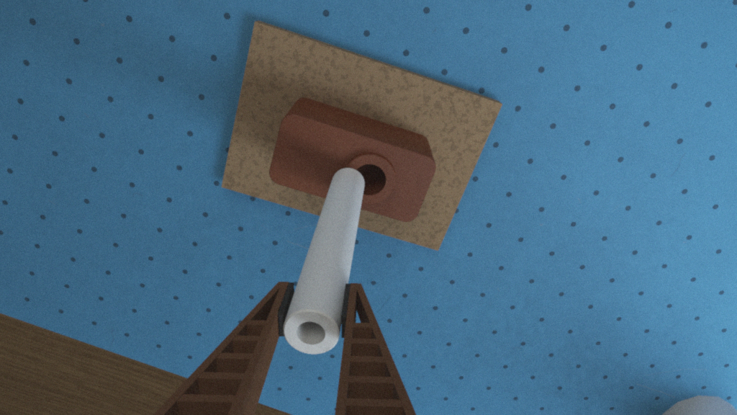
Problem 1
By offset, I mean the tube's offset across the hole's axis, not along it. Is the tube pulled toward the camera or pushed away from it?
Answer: pushed
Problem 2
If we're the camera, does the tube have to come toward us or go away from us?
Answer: toward us
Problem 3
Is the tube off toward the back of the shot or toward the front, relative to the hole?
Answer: Toward the back
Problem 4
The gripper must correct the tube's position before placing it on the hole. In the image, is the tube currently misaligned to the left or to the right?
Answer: To the left
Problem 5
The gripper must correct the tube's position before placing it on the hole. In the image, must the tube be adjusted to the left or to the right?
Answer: To the right
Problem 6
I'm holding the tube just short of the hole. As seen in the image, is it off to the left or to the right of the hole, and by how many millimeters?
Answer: To the left, 12.3 mm
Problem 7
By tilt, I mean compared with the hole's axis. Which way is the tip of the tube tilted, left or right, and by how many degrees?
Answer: Right, 2 degrees
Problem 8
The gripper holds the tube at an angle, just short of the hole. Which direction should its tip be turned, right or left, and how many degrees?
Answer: Left, 2 degrees
